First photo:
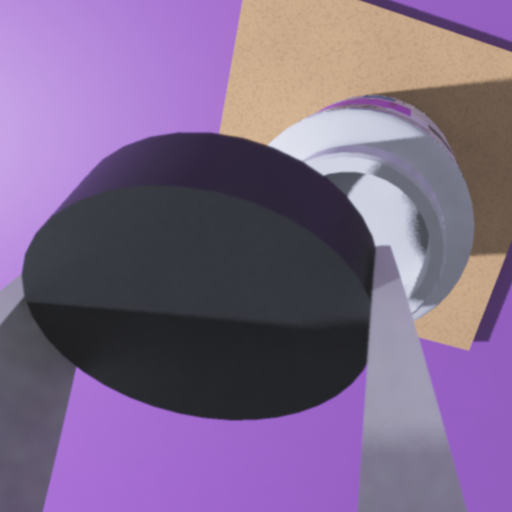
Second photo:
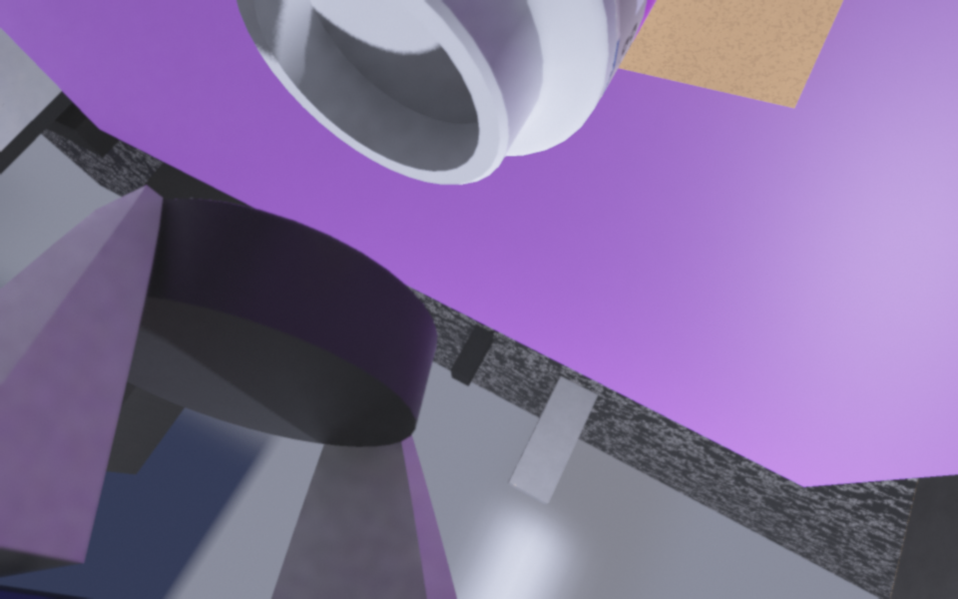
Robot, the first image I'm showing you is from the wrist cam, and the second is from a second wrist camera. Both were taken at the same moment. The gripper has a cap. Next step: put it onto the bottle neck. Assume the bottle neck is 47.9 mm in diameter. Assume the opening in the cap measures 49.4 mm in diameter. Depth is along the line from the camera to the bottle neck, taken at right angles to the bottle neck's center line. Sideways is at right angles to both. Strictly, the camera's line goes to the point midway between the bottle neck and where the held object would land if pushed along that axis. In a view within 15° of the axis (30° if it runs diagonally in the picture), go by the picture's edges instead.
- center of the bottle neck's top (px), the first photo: (351, 250)
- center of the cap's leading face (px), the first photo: (232, 264)
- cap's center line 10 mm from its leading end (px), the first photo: (217, 304)
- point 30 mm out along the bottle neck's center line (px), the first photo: (334, 302)
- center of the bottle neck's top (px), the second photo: (367, 82)
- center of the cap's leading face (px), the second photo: (283, 305)
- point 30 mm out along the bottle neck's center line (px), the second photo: (250, 234)
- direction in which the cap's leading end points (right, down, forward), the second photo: [0.18, -0.84, 0.51]
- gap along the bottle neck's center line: 33.3 mm
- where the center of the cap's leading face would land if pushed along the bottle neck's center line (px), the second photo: (387, 158)
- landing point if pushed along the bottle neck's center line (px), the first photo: (277, 214)

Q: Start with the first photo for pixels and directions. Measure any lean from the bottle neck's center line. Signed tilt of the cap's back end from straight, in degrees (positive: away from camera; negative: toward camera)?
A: +17°

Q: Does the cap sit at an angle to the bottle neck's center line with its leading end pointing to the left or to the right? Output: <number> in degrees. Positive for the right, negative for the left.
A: -11

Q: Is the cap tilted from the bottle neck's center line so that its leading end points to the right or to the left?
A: left

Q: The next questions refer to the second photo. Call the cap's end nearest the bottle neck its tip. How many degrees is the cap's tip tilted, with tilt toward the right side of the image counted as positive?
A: -10°

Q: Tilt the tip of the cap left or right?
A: Right
